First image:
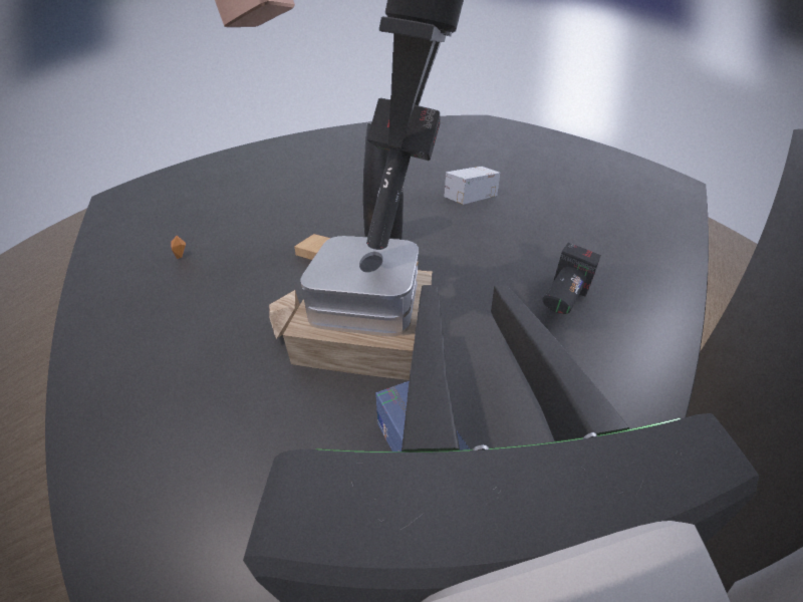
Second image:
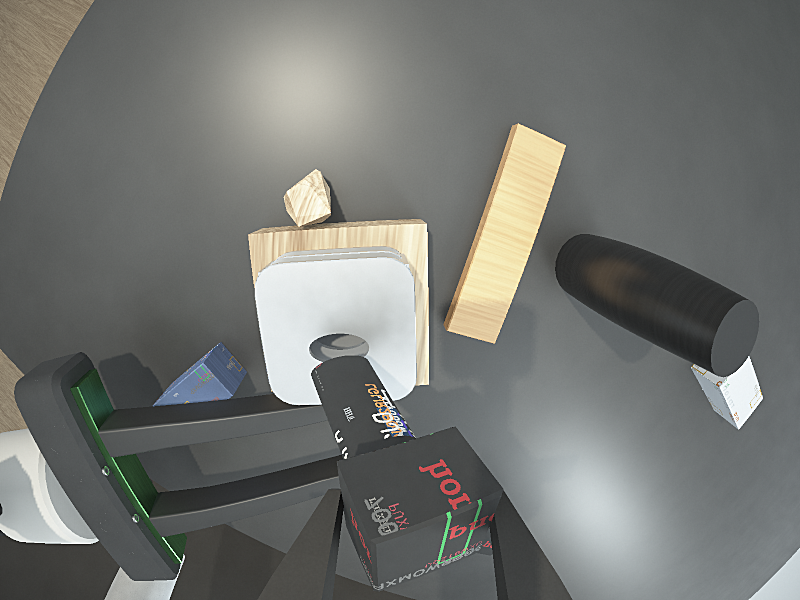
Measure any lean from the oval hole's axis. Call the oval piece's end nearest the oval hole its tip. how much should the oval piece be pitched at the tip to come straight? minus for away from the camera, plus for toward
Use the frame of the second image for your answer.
-6.7°
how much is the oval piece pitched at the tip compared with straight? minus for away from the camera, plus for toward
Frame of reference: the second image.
+6.7°
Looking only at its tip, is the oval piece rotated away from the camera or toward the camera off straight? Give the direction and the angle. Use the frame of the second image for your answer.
Toward the camera, 6.7°
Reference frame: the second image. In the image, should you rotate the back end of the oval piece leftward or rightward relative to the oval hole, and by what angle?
Leftward, 20.9°
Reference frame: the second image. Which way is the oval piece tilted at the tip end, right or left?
Left
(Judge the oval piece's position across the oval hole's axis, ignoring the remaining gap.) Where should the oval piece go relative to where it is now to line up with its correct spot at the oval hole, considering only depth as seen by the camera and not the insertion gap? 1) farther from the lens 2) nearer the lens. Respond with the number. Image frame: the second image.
2
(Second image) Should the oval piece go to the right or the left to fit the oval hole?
It should go to the left.
